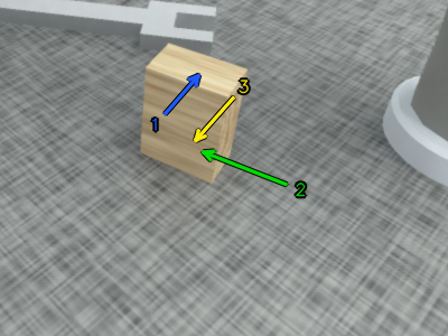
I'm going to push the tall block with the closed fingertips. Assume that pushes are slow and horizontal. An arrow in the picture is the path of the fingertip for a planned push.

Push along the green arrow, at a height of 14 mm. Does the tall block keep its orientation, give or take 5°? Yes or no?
No
